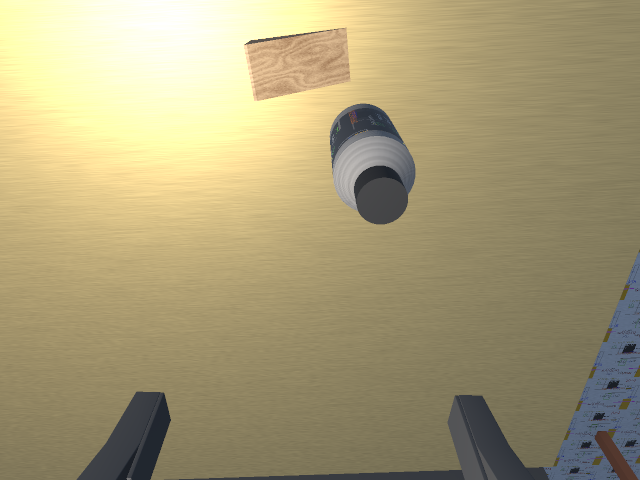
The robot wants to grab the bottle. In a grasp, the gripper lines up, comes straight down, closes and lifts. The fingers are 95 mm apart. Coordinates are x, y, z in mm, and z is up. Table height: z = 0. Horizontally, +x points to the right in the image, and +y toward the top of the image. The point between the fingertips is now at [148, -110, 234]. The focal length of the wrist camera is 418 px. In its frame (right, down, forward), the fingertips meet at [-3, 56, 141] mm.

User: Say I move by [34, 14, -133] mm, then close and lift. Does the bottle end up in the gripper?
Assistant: Yes.

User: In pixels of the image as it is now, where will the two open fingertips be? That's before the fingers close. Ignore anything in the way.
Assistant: [290, 199] and [450, 202]

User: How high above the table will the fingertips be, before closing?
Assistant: 100 mm
